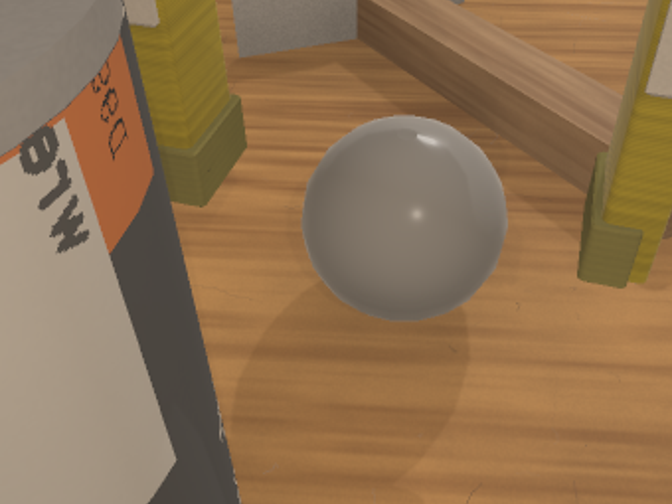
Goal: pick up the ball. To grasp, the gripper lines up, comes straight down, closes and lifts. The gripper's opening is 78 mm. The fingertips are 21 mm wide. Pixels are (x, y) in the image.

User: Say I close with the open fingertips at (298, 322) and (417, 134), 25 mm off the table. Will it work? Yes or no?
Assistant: Yes
